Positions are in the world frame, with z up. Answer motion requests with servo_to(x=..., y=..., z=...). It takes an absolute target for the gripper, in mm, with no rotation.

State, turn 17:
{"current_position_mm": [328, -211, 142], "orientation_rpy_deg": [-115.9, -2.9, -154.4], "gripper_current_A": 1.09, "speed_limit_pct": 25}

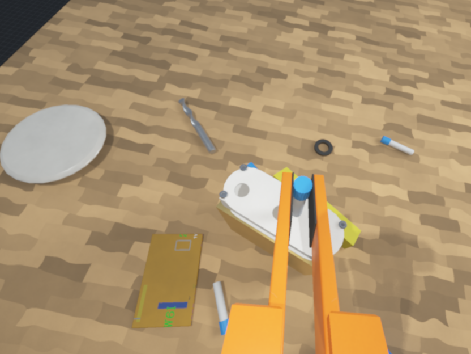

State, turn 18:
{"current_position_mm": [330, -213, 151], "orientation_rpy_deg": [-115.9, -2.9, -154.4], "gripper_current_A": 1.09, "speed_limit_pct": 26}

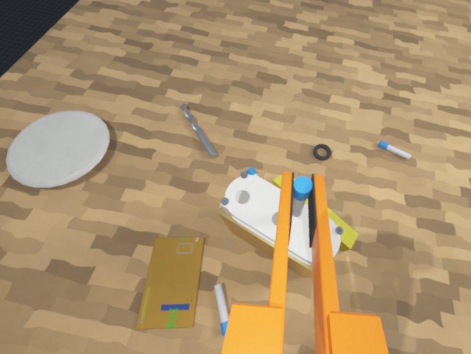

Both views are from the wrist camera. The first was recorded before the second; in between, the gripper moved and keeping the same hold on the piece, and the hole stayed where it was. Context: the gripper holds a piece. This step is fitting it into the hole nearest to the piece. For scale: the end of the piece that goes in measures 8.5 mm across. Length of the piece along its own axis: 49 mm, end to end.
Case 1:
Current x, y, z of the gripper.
[330, -213, 151]
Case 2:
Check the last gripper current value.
1.09 A
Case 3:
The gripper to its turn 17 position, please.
servo_to(x=328, y=-211, z=142)
